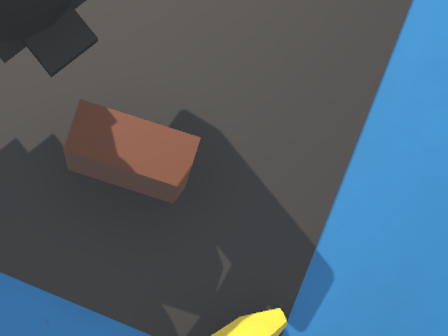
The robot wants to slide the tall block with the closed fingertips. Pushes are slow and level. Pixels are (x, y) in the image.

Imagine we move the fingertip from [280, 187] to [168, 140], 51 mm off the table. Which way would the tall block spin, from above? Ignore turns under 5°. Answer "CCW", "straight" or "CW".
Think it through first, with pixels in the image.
In the image, it goes mostly left.
The center of mass is at [129, 154]. Projected to the push's height, it's at [130, 149].
The push's line passes above the center of mass.
Pushing left, above the center of mass, turns it counterclockwise.
Answer: CCW
